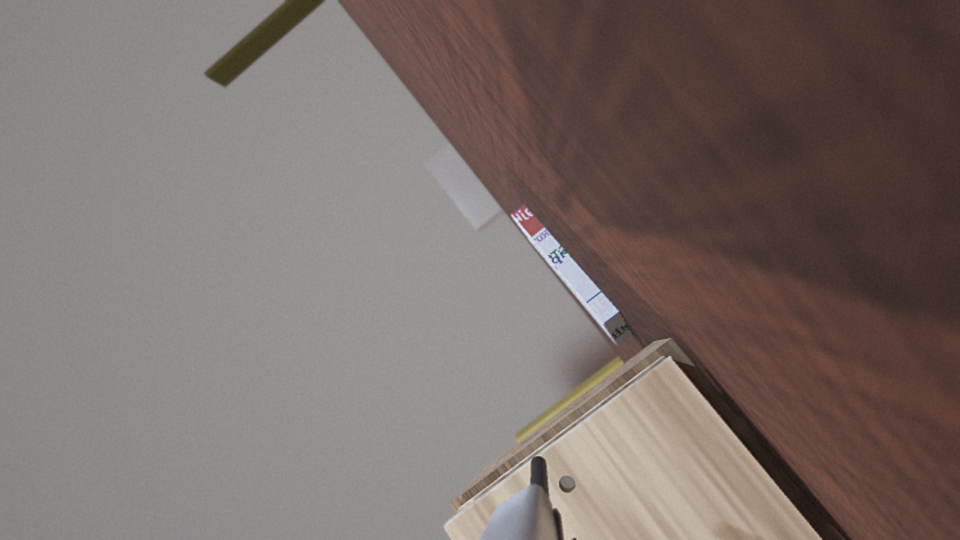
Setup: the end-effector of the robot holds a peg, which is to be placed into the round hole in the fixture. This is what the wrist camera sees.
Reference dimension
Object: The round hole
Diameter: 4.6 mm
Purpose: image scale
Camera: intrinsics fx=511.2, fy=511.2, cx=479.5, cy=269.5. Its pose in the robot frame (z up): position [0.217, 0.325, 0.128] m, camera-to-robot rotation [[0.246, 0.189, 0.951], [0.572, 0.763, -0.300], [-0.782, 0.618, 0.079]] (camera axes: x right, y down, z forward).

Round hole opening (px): [567, 484]
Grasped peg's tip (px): [538, 464]
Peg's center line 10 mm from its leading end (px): [539, 477]
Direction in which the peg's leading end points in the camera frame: [0.10, 0.06, 0.99]
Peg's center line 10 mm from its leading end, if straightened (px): [533, 473]
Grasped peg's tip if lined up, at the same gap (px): [563, 499]
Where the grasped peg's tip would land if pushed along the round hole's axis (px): [544, 452]

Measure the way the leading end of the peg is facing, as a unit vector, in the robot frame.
[0.98, -0.19, 0.04]

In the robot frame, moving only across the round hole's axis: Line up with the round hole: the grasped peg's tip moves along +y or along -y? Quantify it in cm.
1.02 cm +y

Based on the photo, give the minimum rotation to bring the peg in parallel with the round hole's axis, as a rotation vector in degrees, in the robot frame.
[0, 2, 9]

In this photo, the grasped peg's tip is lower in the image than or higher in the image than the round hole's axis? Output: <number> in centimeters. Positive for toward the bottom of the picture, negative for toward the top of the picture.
-0.82

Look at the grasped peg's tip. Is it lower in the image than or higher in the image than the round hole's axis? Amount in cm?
0.82 cm higher

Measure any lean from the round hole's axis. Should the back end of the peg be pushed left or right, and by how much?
Left, 6.7°

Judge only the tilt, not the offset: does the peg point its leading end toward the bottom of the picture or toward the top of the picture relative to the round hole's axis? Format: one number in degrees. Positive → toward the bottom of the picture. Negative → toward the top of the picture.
-5.7
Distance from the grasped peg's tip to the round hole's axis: 1.02 cm
